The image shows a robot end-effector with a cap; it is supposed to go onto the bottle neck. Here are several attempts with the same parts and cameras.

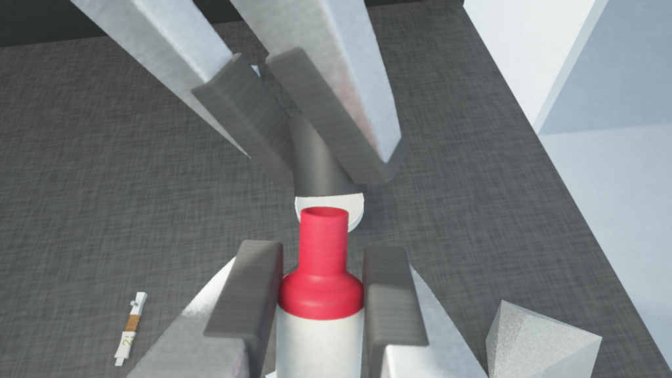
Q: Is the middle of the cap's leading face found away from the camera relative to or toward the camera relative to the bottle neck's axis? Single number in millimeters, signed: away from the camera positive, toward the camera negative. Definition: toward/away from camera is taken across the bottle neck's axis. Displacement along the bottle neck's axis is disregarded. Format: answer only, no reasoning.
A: 1.6
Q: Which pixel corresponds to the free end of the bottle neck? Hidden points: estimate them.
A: (324, 211)
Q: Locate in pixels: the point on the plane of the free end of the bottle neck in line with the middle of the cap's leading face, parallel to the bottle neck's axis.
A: (330, 210)
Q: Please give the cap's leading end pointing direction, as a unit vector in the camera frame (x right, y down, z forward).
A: [0.07, 1.00, 0.05]
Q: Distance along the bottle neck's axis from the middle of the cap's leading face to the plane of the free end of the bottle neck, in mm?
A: 4.0 mm

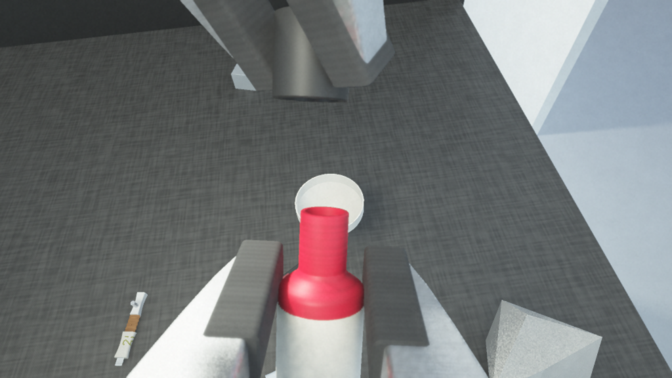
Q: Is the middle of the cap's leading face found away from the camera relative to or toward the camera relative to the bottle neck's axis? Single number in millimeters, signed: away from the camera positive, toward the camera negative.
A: 2.6
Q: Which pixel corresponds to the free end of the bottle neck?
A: (324, 211)
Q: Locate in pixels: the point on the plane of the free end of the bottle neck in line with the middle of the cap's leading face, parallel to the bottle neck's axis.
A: (306, 208)
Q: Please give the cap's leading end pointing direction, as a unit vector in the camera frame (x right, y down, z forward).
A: [-0.04, 0.99, 0.16]
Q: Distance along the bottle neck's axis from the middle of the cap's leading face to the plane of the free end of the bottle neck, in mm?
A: 25.8 mm

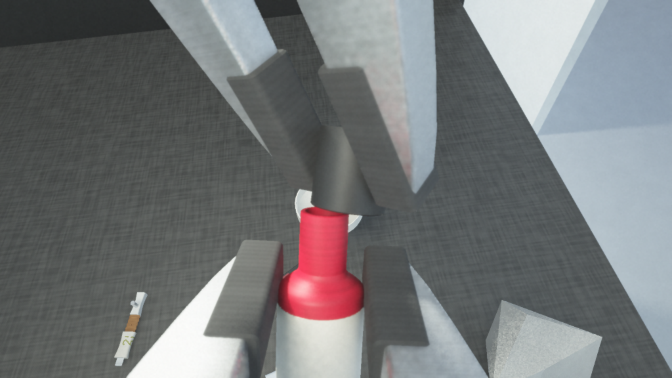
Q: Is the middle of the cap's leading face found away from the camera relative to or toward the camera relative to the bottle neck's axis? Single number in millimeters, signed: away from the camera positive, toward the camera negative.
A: -0.2
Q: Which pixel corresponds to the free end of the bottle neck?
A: (324, 211)
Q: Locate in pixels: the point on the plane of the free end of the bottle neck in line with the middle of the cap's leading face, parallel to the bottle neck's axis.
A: (347, 212)
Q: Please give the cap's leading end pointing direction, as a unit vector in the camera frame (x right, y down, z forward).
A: [-0.13, 0.99, 0.11]
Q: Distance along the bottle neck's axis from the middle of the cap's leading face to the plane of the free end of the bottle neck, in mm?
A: 1.0 mm

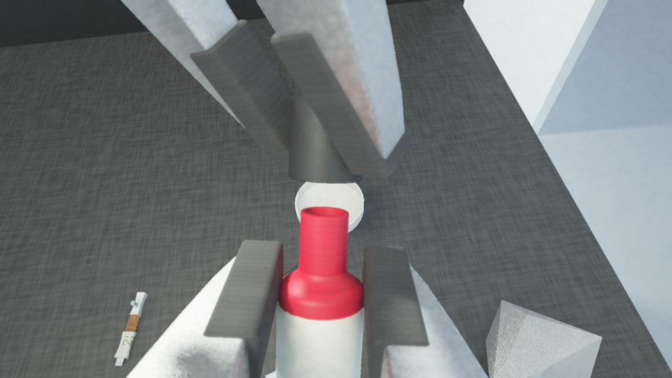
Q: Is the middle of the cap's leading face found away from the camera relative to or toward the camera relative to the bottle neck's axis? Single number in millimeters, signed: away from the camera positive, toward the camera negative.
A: 0.0
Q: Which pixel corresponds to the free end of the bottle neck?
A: (324, 211)
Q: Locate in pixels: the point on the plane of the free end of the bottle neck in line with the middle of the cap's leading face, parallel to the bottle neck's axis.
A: (324, 211)
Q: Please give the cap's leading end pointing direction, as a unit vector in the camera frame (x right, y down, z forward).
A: [-0.04, 0.99, 0.16]
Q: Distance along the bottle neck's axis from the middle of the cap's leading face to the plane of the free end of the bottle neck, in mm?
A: 7.9 mm

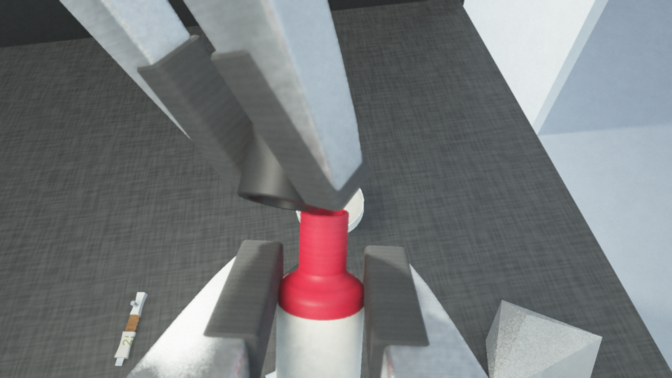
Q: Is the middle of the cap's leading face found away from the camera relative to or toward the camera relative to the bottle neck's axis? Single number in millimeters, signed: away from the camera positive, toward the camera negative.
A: -8.3
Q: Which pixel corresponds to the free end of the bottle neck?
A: (324, 211)
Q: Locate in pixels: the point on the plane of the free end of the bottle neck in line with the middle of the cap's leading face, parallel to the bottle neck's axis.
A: (278, 218)
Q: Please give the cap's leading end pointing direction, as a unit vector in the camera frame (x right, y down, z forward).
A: [-0.18, 0.97, -0.19]
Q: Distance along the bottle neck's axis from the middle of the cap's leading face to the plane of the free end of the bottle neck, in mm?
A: 3.3 mm

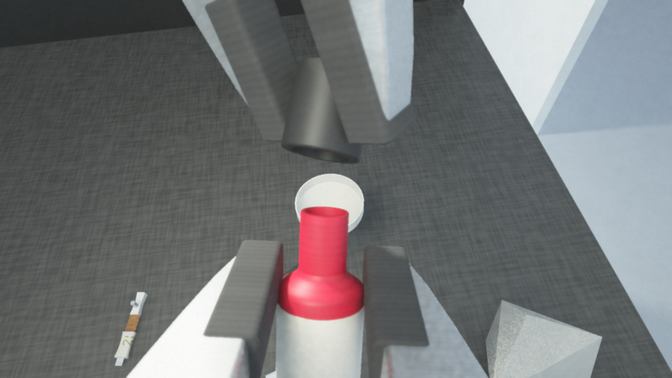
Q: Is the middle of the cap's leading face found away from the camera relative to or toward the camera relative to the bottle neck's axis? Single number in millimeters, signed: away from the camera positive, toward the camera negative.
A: -4.6
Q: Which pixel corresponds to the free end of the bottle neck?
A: (324, 211)
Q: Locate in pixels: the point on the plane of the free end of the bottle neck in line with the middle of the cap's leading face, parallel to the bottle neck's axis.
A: (317, 215)
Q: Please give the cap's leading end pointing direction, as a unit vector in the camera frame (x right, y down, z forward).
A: [-0.20, 0.98, -0.06]
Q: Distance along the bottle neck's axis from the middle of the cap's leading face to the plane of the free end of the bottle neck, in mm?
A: 13.7 mm

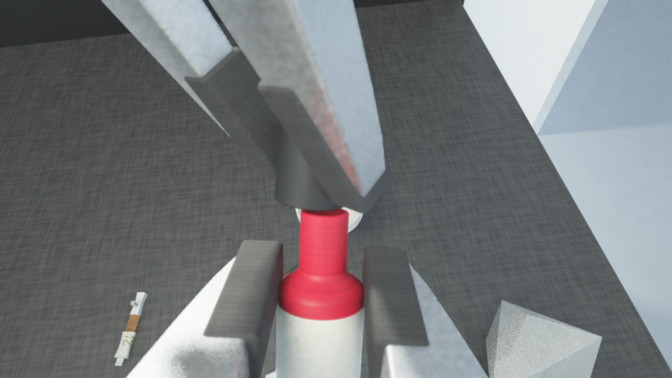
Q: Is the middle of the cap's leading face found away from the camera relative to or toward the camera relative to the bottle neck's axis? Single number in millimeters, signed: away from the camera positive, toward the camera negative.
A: 3.5
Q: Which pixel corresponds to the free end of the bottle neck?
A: (324, 211)
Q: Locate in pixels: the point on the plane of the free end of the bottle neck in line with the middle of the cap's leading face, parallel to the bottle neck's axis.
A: (310, 207)
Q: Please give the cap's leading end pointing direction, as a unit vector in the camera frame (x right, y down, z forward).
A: [-0.11, 0.97, 0.23]
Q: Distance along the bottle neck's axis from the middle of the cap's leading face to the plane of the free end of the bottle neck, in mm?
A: 1.8 mm

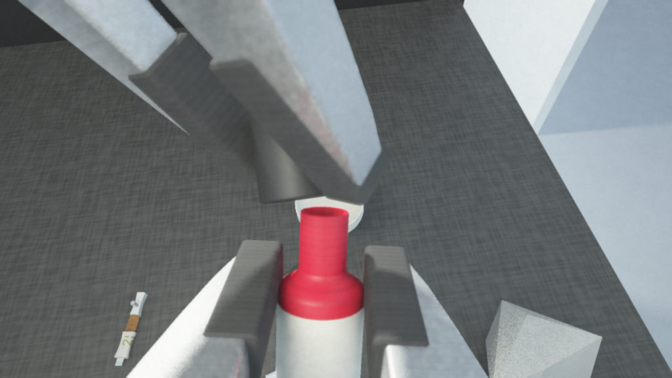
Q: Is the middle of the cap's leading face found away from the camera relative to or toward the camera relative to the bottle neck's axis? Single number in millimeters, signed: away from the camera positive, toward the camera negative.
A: -10.8
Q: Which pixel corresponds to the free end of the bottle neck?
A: (324, 211)
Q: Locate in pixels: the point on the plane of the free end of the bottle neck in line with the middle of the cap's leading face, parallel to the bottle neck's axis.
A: (301, 221)
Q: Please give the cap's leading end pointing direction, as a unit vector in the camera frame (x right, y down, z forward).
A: [0.13, 0.99, -0.03]
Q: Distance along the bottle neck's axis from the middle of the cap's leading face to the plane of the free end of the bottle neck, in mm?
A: 4.8 mm
